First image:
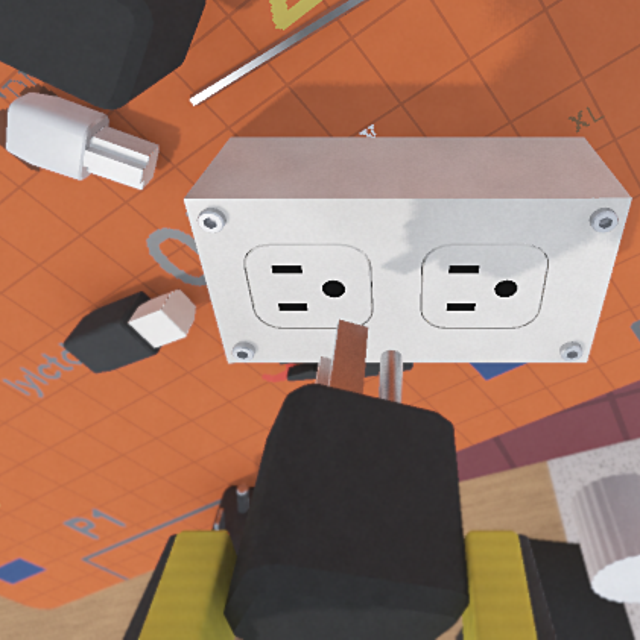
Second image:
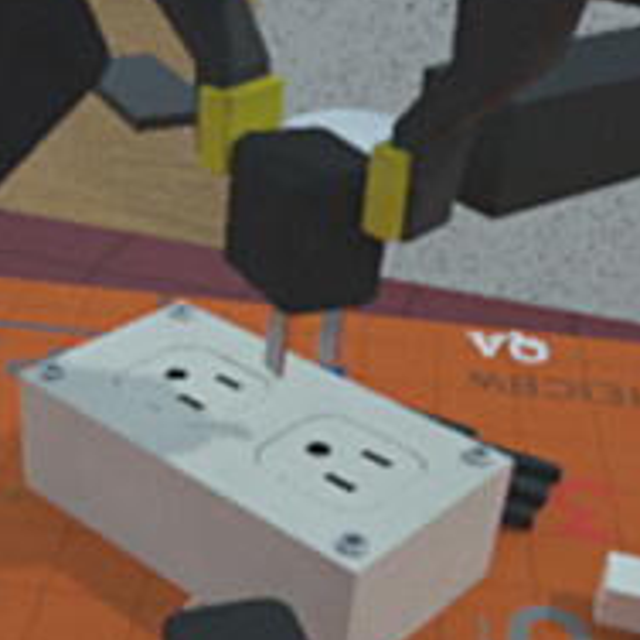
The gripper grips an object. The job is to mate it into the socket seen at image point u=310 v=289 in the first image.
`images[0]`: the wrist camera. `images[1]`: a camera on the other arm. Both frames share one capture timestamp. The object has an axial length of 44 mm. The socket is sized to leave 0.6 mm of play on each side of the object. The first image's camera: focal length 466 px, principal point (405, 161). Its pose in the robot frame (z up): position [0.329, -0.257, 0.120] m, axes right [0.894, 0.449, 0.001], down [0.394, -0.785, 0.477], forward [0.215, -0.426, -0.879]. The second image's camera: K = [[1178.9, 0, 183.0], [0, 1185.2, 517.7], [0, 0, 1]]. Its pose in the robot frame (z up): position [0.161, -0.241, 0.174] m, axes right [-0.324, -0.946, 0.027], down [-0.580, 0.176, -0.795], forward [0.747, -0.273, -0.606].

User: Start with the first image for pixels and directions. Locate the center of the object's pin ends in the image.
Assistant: (366, 348)
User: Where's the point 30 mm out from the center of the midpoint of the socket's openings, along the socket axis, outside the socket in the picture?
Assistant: (283, 398)
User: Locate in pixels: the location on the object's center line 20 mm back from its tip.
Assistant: (358, 444)
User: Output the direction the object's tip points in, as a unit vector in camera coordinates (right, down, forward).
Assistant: [0.00, -0.51, 0.86]
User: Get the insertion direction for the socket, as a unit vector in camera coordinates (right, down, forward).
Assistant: [0.00, -0.48, 0.88]
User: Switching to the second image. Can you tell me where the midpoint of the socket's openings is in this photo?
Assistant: (339, 460)
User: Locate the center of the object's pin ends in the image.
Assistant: (288, 357)
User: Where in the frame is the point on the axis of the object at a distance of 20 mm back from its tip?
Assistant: (299, 268)
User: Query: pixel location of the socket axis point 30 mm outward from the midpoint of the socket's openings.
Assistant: (355, 335)
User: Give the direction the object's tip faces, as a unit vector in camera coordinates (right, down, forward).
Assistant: [-0.05, 0.81, 0.58]
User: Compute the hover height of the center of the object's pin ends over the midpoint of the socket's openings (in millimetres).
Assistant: 19.0
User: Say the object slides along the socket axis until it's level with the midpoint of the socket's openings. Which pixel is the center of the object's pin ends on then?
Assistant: (281, 433)
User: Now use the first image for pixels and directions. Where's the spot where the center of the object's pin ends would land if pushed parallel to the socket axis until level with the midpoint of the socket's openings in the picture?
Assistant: (371, 285)
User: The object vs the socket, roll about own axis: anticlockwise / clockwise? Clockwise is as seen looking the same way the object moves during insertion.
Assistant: clockwise
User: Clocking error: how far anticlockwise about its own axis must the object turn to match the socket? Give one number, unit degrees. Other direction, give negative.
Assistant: +22
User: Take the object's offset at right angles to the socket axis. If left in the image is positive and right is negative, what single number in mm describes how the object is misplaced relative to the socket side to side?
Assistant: -15.0 mm
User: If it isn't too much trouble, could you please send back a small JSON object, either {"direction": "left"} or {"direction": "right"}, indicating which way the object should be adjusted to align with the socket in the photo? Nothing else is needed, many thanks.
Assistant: {"direction": "left"}
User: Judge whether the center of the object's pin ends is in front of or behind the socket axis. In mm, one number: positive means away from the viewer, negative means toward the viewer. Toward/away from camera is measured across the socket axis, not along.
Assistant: -4.0
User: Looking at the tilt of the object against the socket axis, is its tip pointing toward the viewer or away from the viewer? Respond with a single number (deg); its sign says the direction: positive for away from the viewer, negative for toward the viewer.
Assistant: -2
